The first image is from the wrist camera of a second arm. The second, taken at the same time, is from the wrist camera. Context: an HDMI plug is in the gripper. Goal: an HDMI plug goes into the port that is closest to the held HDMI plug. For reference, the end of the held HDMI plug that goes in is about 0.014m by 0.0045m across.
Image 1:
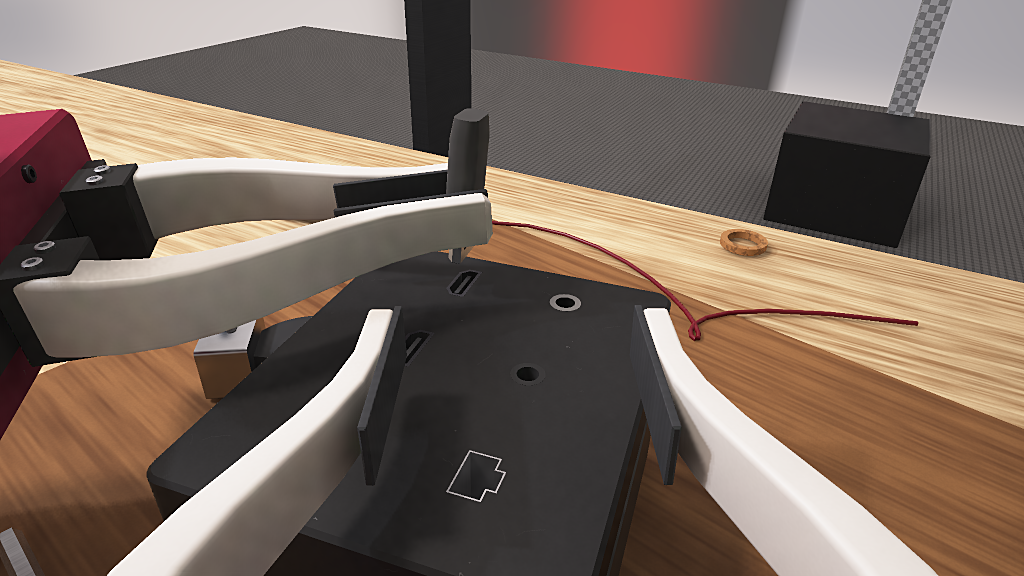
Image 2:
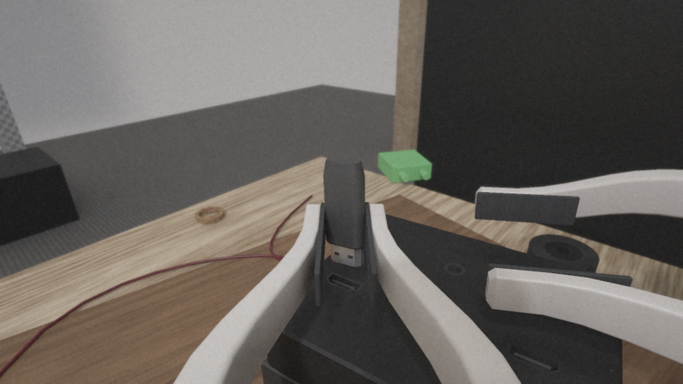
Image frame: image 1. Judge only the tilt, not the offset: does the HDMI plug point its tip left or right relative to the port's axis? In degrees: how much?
Left, 5 deg

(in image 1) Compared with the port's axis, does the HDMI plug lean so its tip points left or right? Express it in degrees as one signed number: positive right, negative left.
-5

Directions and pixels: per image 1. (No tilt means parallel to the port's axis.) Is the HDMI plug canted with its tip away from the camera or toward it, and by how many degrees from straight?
Tip toward the camera, 2°

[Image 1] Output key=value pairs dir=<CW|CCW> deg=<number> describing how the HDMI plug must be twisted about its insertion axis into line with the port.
dir=CW deg=4

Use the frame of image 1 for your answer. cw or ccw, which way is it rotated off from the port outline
ccw

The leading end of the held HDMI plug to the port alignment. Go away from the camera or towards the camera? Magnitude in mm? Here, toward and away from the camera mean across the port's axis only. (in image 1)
Away, 1.5 mm

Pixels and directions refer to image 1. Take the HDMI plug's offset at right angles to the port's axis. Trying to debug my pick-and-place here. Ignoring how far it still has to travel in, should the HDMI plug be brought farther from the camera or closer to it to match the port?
Farther
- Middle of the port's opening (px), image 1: [462, 282]
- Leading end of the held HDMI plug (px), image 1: [460, 253]
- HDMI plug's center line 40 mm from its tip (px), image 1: [470, 126]
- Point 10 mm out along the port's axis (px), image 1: [462, 254]
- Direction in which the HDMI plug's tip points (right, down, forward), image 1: [-0.11, 0.87, 0.49]
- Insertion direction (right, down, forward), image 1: [-0.02, 0.85, 0.52]
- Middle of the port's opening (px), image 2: [343, 282]
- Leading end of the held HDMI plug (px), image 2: [346, 262]
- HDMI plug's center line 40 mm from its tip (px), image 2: [343, 168]
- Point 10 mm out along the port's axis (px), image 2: [342, 263]
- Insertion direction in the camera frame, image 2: [0.02, 0.90, 0.43]
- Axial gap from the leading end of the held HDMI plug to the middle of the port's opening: 11.2 mm
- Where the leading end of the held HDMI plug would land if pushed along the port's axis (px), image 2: [346, 283]
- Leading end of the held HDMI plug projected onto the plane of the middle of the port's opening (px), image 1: [461, 284]

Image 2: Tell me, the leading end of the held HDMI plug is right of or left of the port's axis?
Right

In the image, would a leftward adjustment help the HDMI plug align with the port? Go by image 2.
Yes
